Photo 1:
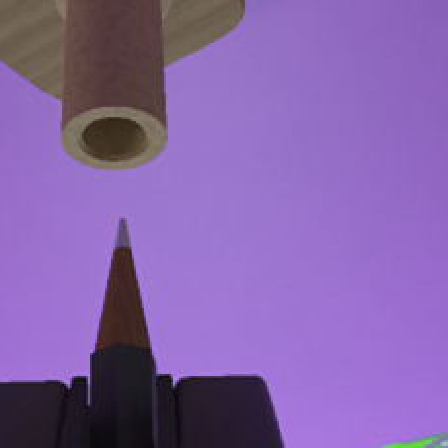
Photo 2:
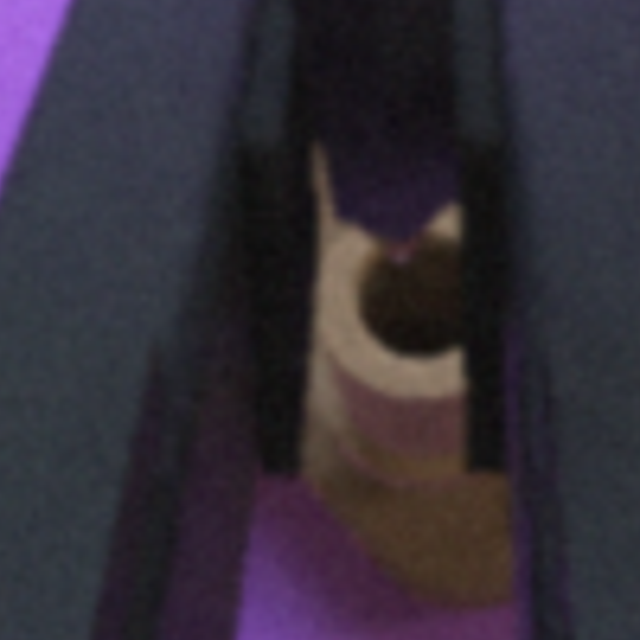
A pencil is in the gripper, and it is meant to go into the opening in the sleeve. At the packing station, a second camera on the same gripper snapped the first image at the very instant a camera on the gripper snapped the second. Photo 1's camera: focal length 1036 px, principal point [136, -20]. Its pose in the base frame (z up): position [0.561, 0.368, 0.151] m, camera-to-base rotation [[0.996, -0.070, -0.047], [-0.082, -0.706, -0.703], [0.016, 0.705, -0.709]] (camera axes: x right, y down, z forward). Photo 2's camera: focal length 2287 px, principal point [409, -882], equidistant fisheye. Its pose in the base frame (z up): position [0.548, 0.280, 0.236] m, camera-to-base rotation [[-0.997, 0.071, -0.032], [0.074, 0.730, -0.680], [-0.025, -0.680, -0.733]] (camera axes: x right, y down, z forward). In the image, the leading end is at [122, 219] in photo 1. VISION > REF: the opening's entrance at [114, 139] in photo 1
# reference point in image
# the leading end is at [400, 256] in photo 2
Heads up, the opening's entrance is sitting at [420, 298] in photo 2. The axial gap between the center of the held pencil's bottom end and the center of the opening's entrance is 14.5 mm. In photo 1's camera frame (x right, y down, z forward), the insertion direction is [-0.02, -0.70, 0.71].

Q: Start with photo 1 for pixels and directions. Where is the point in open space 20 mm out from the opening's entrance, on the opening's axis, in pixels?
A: [114, 253]
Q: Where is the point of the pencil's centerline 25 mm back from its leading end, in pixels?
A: [123, 388]
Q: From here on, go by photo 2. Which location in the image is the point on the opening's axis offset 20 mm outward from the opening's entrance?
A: [415, 235]
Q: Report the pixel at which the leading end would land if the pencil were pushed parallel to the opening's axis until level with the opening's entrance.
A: [405, 300]
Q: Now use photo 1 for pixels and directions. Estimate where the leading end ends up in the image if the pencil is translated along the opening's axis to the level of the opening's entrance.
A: [121, 139]
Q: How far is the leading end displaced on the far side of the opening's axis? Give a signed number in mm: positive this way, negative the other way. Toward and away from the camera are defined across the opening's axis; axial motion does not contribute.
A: -0.2
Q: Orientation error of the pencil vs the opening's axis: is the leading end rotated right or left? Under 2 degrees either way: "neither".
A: neither
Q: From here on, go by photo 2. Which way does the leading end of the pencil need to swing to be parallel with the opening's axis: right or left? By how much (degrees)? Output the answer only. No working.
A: 0.0 degrees
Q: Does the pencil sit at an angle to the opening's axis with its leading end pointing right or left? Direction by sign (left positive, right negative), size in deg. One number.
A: 0.0
